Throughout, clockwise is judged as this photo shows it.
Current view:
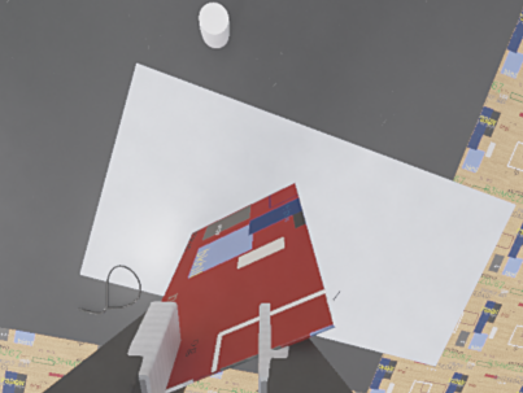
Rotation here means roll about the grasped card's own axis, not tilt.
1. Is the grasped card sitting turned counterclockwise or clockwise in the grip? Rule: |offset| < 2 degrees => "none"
counterclockwise
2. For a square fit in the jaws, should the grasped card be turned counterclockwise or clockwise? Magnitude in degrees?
clockwise, 28 degrees
